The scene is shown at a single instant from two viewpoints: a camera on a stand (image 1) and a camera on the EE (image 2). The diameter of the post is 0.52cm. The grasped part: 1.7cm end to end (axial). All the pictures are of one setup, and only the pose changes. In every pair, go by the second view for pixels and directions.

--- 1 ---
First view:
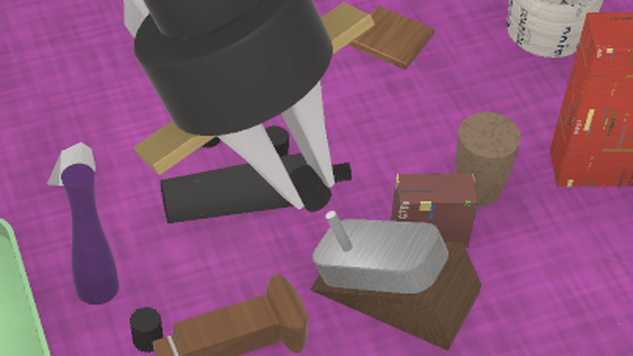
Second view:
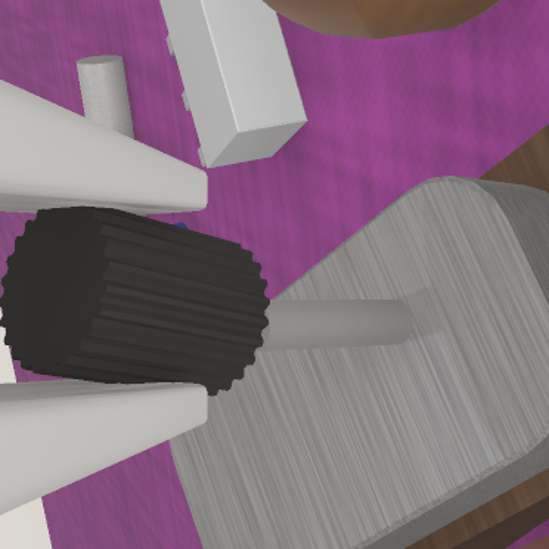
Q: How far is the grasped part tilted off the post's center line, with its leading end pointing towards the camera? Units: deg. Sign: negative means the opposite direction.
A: -1
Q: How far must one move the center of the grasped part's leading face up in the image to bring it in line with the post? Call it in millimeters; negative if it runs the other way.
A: -1
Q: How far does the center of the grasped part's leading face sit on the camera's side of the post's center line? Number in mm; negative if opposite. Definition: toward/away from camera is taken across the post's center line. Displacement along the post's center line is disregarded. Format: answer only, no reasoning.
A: 4

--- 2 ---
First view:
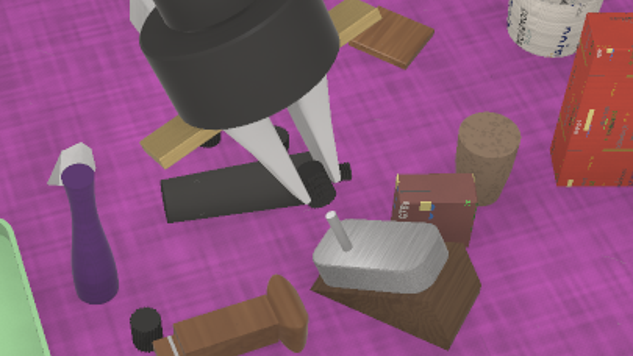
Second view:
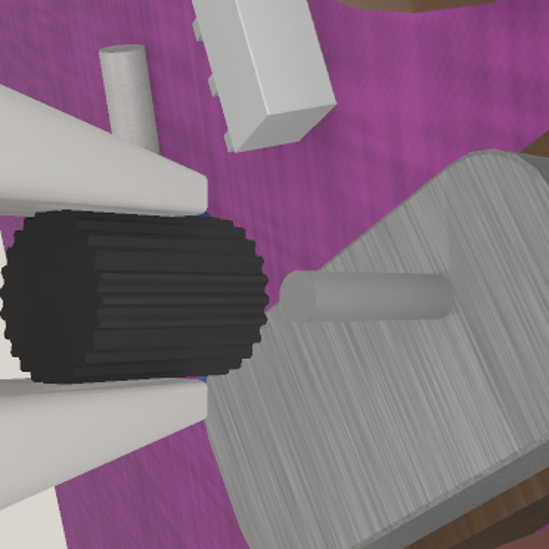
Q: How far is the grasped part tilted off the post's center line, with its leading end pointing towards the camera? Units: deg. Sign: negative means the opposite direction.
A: 0
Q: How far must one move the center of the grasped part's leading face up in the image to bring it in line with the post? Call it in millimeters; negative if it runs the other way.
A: 0
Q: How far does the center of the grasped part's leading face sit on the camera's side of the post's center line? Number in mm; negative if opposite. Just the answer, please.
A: 0

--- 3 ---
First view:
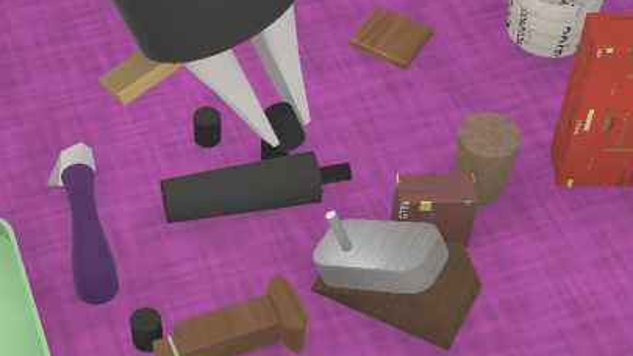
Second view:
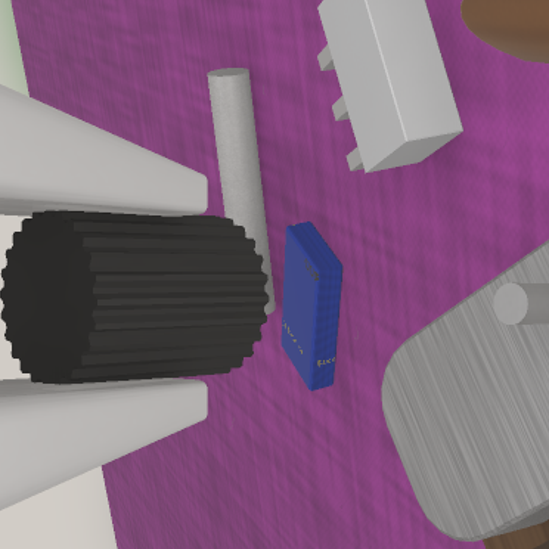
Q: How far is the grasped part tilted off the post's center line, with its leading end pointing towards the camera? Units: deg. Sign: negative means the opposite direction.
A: 2
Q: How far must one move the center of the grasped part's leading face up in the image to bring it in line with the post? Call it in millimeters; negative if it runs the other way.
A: -1
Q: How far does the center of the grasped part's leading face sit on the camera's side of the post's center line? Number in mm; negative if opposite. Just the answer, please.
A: -1

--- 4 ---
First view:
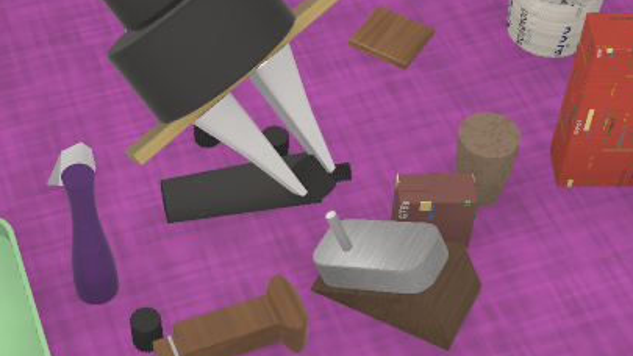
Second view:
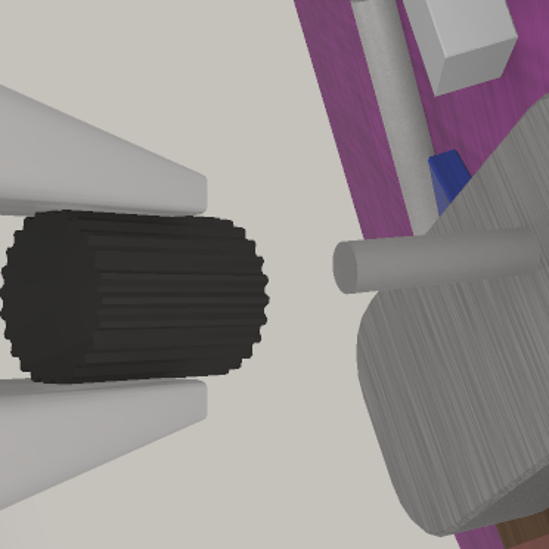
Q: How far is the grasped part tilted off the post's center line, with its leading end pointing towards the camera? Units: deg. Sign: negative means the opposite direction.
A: -19
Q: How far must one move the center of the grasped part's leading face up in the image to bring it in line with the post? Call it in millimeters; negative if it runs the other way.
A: 2
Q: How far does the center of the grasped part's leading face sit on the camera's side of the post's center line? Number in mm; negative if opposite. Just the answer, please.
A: -1
